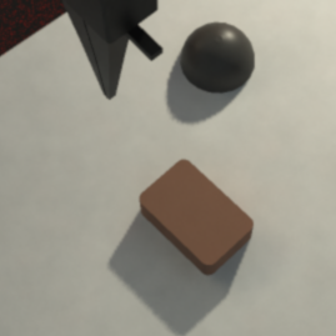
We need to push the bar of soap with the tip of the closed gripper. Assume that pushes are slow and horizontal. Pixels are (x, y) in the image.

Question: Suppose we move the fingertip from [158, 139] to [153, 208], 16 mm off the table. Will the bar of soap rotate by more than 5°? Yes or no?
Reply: Yes

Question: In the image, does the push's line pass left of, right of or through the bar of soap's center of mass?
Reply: Left of it

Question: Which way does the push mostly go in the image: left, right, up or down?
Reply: down
